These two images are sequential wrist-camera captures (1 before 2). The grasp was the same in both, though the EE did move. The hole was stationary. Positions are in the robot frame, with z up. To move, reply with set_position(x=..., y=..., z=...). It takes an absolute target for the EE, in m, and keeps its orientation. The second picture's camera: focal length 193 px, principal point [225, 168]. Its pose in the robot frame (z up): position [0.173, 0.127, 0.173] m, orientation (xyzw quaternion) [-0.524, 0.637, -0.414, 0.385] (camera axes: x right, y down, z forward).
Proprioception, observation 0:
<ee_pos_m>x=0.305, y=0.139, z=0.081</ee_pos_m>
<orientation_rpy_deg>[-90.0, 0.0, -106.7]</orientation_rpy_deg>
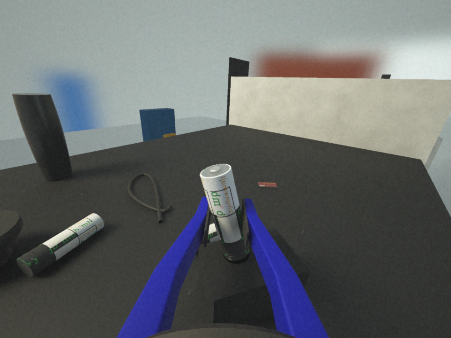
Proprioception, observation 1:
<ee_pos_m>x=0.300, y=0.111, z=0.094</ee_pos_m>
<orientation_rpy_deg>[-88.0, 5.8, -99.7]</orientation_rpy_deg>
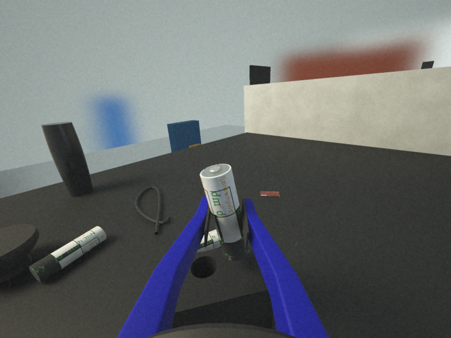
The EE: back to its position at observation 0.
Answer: set_position(x=0.305, y=0.139, z=0.081)
